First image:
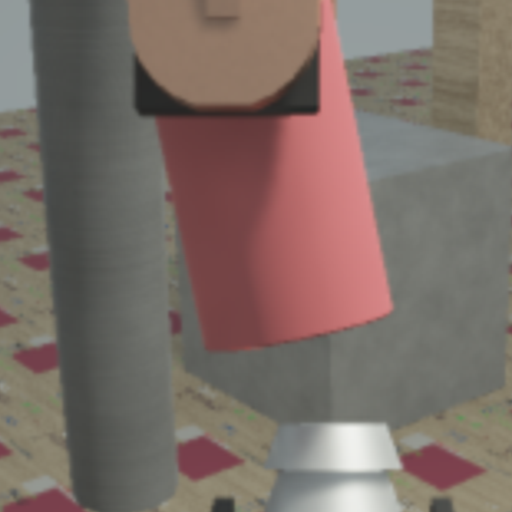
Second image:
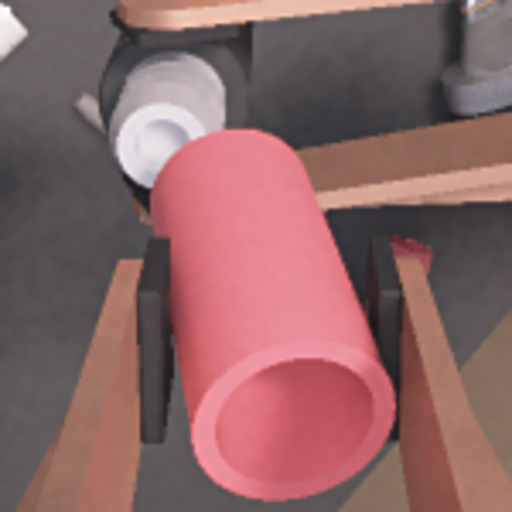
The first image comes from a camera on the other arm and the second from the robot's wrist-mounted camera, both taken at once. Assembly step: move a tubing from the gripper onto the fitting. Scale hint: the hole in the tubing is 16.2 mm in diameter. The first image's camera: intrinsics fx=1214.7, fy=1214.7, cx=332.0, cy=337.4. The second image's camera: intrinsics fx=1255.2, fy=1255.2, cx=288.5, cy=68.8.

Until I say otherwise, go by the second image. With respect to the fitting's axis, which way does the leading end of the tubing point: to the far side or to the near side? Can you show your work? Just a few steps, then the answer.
Leading end at (229, 197)
30 mm back along its center line: (273, 347)
If it were straight, that would be at (221, 303)
The difference has a component of 41.2 px to the far side
At about 8.54 px/mm, that's 41.2 / 8.54 = 4.8 mm
Its rear end leans asin(4.8 / 30) = 9° that way, so its leading end points to the near side
Answer: Near side

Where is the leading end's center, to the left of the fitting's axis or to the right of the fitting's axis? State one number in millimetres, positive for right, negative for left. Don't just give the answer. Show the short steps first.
Leading end at (229, 197), fitting at (163, 147)
Gap along the axis ≈ 10.2 mm
Pushed straight on, it lands at (231, 169)
Its miss has a component of 71.3 px right
Scale that way ≈ 7.38 px/mm
Offset = 71.3 / 7.38 = 9.7 mm
Answer: 9.7

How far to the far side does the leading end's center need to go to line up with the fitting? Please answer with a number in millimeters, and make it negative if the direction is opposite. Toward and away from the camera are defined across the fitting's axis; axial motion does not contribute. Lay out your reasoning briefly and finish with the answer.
The second image: leading end at (229, 197), fitting at (163, 147)
The first image: leading end at (298, 330), fitting at (332, 425)
Let g be the gap along the axis, d the offset away from the second image's camera, and s the offset to the right in the second image
s ≈ 9.7 mm
In the second image it looks 4.3 mm out along the axis: 0.34 g + 0.94 d - 0.08 s = 4.3
In the first image it looks 10.1 mm out along the axis: 1.0 g = 10.1
Solving: g = 10.1 mm, d = 1.7 mm
Answer: -1.7

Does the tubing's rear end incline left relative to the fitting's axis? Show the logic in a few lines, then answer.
Leading end at (229, 197)
30 mm back along its center line: (273, 347)
If it were straight, that would be at (221, 303)
The difference has a component of 59.8 px right
At about 9.38 px/mm, that's 59.8 / 9.38 = 6.4 mm
Its rear end leans asin(6.4 / 30) = 12° that way, so its leading end points left
Answer: No
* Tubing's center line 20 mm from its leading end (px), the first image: (260, 146)
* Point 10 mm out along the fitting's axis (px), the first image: (332, 337)
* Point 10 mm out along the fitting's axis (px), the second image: (156, 173)
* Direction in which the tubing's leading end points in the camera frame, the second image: [-0.20, -0.45, 0.87]
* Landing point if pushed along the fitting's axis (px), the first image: (298, 425)

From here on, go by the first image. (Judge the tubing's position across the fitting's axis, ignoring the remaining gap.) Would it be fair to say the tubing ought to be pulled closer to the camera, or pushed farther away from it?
pushed

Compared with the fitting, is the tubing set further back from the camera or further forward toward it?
Further forward

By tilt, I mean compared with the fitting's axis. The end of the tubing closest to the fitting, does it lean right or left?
It leans right.

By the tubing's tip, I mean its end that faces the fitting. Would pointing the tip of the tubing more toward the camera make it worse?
No

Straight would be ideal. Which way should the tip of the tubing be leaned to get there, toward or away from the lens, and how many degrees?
Toward the lens, 10°
